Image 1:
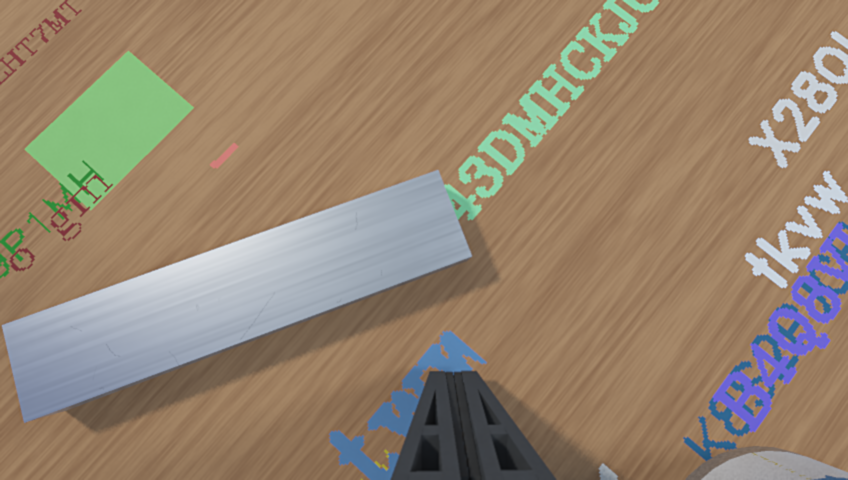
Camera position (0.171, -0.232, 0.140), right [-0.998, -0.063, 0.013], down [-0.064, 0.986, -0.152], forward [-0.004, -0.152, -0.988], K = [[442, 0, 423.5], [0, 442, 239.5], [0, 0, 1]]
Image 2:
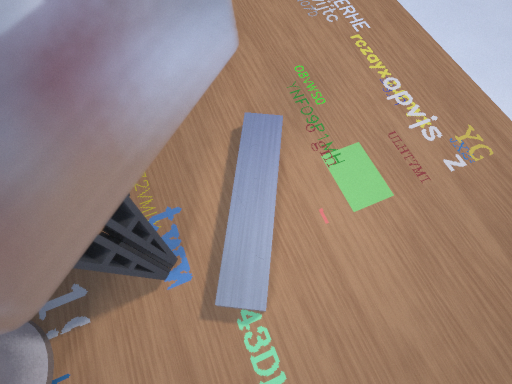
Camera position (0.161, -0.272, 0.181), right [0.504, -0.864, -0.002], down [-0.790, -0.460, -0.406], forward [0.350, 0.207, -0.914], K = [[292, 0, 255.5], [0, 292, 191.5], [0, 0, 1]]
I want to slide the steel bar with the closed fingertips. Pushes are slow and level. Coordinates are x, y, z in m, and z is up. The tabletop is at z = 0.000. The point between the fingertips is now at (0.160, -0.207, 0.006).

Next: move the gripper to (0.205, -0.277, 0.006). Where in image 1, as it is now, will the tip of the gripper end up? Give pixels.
(320, 158)

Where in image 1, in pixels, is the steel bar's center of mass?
(250, 291)

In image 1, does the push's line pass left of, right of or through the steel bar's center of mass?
Right of it

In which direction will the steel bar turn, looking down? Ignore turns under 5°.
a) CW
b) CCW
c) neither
b
